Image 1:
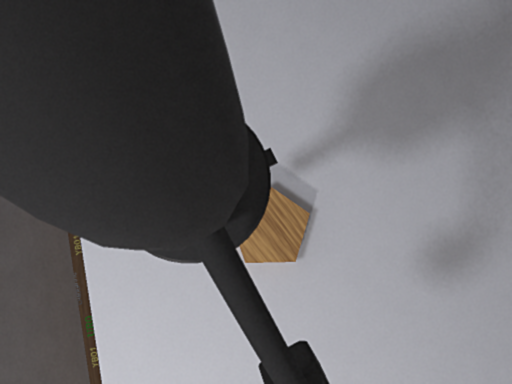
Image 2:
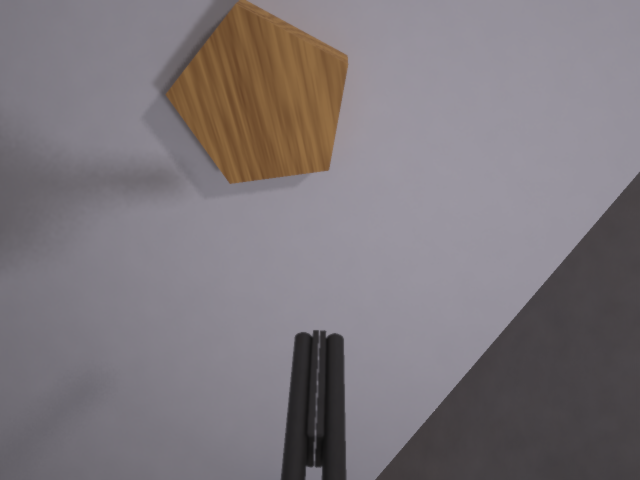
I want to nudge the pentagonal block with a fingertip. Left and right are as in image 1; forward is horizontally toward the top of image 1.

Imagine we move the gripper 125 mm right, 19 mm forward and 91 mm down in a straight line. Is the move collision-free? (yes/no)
yes
